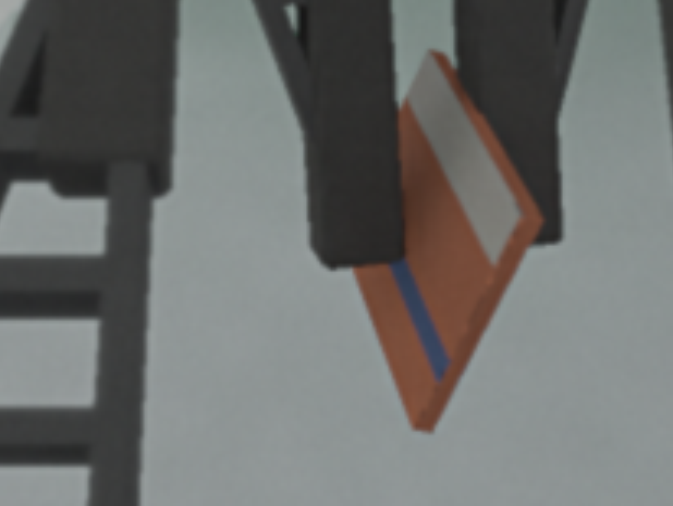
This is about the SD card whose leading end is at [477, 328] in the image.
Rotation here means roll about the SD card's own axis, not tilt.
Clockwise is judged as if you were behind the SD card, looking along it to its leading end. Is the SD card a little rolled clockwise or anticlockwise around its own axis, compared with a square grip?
anticlockwise
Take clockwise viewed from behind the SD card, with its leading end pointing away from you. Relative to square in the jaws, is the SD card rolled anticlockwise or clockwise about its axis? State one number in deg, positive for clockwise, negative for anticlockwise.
-23
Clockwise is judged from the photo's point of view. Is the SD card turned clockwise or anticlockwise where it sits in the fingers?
clockwise
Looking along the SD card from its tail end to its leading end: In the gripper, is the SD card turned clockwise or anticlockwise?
anticlockwise
